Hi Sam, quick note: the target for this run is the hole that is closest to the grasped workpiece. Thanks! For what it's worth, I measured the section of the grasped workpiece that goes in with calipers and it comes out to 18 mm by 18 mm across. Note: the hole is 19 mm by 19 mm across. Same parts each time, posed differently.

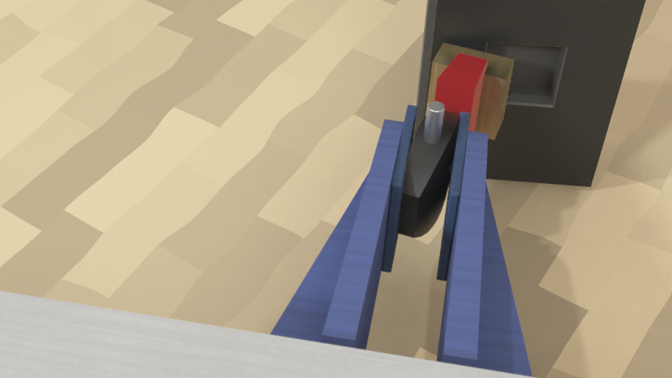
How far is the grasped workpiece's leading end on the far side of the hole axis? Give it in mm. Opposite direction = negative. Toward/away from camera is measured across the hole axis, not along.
-2.7
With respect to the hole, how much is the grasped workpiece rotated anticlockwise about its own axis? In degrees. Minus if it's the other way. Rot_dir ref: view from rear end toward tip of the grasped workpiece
0
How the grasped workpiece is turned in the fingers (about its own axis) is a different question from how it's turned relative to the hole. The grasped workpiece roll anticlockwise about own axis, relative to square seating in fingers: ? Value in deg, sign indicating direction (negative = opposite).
0
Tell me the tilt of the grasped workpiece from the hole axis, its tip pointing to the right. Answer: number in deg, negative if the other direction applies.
15
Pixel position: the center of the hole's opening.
(521, 75)
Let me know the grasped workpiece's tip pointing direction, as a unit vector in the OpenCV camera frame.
[0.36, -0.60, 0.71]

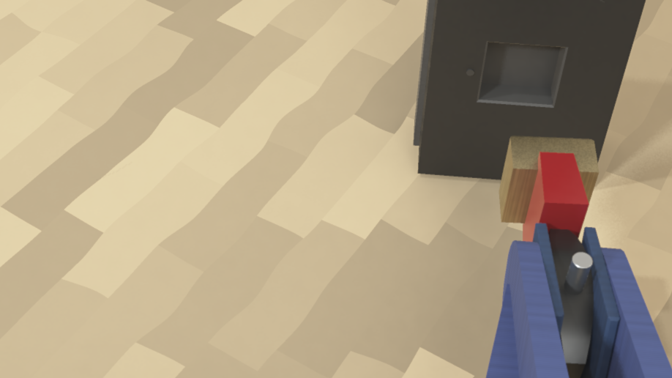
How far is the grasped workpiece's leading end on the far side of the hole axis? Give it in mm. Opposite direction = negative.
-6.3
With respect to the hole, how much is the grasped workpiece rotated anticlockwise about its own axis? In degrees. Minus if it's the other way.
0
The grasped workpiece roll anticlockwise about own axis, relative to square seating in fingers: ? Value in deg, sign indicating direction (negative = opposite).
0
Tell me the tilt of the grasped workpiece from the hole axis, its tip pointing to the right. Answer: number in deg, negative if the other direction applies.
-2
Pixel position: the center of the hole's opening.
(521, 75)
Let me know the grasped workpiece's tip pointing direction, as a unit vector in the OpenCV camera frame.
[0.05, -0.76, 0.65]

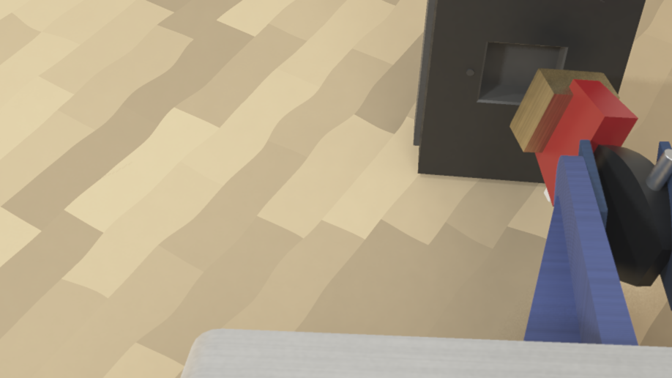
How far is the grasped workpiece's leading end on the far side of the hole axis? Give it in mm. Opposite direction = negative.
-1.4
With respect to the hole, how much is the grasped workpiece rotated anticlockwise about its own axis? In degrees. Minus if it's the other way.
-15
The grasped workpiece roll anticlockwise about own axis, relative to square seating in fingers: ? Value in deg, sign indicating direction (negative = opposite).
-19
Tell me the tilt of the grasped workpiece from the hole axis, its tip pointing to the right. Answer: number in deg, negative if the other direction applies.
-19
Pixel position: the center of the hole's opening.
(521, 75)
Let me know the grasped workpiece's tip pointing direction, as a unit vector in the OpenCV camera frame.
[-0.24, -0.71, 0.66]
